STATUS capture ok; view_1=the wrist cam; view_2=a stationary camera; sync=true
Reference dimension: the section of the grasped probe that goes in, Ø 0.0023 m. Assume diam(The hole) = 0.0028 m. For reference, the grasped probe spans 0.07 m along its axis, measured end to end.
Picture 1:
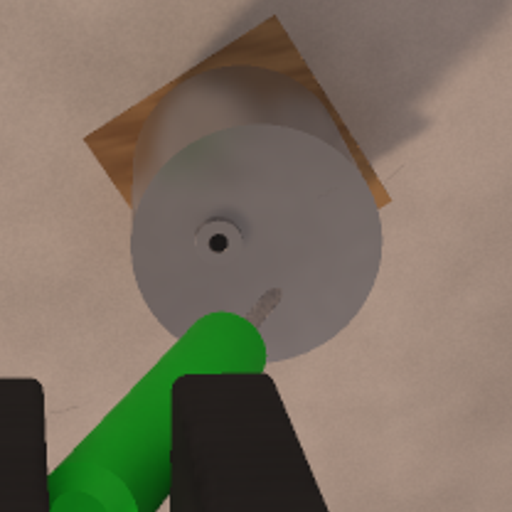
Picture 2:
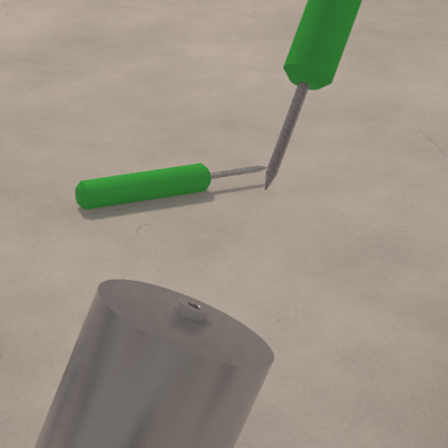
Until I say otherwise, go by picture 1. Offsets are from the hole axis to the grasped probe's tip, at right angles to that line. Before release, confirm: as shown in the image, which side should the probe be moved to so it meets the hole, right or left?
Left
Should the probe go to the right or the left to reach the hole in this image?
The left
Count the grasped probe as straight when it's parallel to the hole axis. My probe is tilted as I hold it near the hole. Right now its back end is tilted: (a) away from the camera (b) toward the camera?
b
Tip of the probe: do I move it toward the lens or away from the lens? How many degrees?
Toward the lens, 4.7°
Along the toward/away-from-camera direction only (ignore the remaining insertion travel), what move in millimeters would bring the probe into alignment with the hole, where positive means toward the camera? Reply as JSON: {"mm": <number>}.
{"mm": -1.3}
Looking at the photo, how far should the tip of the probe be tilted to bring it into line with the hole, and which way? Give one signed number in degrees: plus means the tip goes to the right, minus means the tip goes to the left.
-19.6°
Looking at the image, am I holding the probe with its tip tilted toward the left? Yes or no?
No
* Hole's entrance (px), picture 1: (218,243)
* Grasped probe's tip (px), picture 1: (280,288)
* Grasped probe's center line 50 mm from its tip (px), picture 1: (154,435)
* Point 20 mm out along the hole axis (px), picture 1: (225,286)
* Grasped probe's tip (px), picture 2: (265,190)
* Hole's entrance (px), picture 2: (194,305)
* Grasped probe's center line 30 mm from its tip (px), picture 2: (316,49)
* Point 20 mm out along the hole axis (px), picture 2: (231,218)
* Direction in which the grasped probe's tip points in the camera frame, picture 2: [-0.35, 0.93, -0.06]
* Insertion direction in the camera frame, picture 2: [-0.34, 0.89, 0.29]
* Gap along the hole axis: 29.0 mm
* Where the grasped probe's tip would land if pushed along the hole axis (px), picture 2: (208,320)
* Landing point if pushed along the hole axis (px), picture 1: (263,225)
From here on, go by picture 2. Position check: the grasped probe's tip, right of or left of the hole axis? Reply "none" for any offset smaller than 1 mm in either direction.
Right
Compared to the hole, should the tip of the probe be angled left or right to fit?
Left.
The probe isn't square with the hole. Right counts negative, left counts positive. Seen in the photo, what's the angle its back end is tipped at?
3.0°
